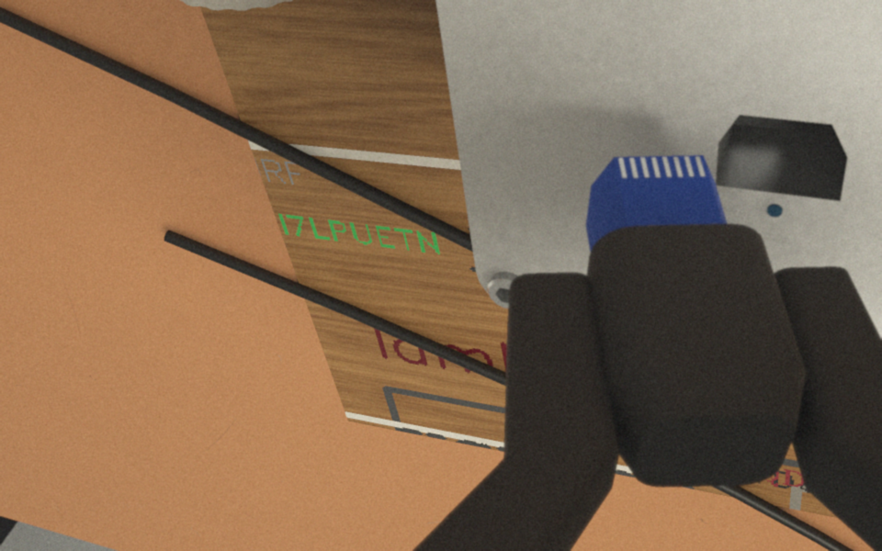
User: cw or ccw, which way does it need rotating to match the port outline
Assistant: ccw

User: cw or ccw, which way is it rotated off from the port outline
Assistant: cw

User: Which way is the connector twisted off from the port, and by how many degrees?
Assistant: Clockwise, 8°

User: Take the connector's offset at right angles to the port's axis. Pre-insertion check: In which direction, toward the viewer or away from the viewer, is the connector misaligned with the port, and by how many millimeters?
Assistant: Away from the viewer, 1.5 mm

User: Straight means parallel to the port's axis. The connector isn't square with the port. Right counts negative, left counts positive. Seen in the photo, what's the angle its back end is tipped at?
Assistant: -22°

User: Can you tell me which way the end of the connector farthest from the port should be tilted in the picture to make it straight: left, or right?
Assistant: Left

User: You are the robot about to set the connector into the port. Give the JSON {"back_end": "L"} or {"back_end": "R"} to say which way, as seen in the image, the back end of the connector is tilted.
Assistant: {"back_end": "R"}

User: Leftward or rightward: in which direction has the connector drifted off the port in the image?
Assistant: Leftward
